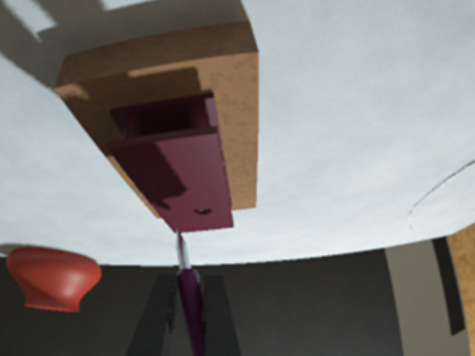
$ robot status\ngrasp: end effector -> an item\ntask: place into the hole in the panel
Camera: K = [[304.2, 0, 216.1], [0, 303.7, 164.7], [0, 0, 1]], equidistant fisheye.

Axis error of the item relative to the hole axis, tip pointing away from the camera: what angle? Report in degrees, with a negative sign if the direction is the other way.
-1
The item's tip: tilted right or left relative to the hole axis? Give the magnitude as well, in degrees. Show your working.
Tip at (177, 228)
50 mm back along its center line: (202, 348)
If it were straight, that would be at (184, 350)
The difference has a component of 18.3 px right
At about 2.63 px/mm, that's 18.3 / 2.63 = 7.0 mm
Its rear end leans asin(7.0 / 50) = 8° that way, so its tip points left
So: Left, 8°
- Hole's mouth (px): (202, 211)
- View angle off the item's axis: 74°
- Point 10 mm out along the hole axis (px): (203, 234)
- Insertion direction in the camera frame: [-0.08, -0.87, 0.49]
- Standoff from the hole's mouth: 6.9 mm
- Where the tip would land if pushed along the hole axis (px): (177, 213)
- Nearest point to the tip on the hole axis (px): (203, 227)
